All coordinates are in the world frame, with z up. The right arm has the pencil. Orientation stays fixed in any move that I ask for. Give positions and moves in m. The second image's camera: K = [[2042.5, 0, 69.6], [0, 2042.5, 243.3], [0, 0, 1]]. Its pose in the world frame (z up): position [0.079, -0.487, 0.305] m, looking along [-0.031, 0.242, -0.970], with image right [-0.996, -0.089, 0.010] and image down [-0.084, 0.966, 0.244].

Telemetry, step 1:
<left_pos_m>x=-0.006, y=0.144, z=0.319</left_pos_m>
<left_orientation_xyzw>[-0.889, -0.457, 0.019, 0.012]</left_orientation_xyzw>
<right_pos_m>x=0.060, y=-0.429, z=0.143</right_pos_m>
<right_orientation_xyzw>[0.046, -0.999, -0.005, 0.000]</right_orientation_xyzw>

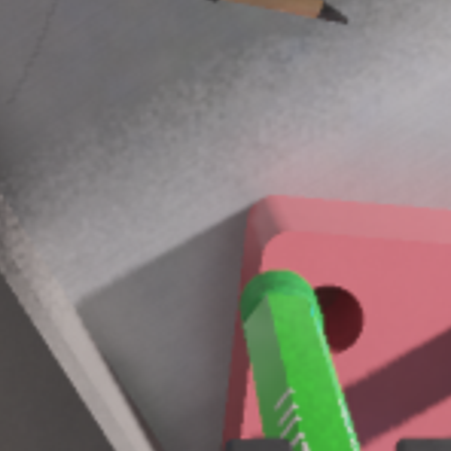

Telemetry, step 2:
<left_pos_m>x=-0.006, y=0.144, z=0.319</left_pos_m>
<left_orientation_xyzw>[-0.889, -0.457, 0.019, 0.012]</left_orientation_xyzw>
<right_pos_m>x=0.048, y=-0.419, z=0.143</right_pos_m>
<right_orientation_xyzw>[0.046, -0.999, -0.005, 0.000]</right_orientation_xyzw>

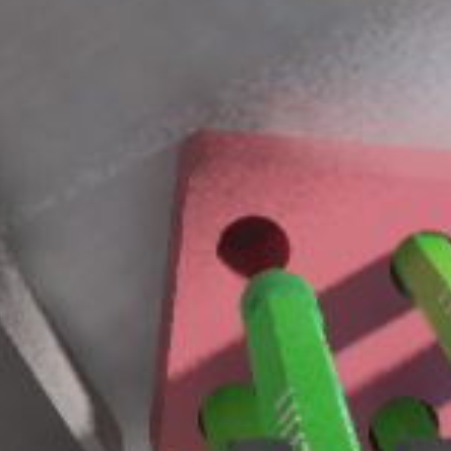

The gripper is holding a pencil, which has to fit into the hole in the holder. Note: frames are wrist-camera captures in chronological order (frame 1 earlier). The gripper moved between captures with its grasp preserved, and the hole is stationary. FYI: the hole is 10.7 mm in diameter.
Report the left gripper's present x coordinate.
-0.006
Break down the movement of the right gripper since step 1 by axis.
x=-0.012, y=0.010, z=0.000
